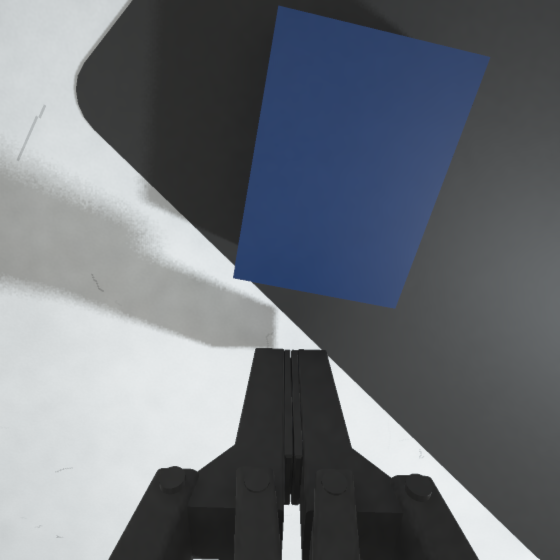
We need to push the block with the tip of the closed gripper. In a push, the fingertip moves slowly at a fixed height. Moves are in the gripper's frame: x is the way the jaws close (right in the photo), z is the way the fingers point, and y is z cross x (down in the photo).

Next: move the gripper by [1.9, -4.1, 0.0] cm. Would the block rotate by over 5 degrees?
Yes

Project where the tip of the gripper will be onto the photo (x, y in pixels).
[371, 241]
